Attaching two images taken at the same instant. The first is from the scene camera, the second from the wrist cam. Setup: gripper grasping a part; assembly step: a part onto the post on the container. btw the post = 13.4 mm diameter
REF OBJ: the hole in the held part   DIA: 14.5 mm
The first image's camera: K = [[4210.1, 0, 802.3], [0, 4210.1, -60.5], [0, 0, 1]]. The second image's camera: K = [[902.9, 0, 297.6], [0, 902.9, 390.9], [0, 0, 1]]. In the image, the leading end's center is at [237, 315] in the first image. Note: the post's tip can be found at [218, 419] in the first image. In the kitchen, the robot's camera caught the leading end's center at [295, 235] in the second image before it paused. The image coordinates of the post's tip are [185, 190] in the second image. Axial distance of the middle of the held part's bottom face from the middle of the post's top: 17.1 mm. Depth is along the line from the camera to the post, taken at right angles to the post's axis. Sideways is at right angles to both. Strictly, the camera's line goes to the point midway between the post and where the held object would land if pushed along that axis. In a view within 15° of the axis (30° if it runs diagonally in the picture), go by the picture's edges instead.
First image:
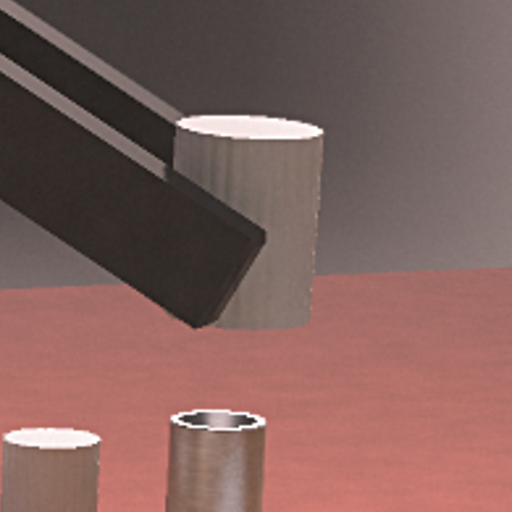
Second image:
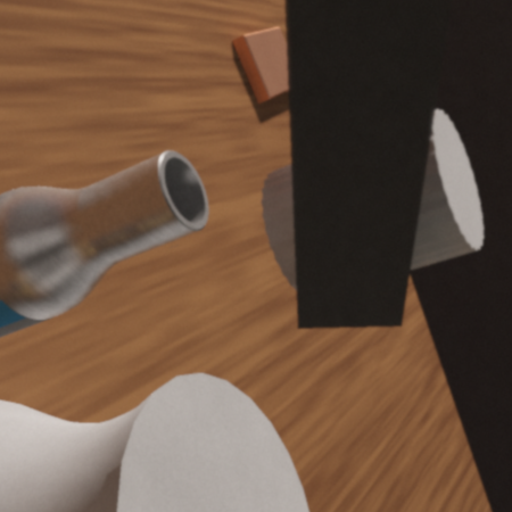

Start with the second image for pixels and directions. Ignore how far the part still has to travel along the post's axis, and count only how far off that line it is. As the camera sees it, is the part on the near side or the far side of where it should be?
the near side
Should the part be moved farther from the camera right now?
Yes
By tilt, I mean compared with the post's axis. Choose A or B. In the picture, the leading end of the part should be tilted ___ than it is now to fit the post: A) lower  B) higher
A
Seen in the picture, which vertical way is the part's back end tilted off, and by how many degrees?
Down, 2°
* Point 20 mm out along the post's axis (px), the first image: [225, 277]
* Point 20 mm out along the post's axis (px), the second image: [293, 145]
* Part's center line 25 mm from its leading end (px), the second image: [453, 182]
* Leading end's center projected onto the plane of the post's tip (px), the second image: [202, 269]
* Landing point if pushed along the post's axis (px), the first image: [231, 439]
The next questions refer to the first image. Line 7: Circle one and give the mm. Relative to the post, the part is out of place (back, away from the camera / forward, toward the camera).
Forward, toward the camera, 13 mm
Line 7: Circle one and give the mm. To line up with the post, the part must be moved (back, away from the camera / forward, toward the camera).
Back, away from the camera, 13 mm
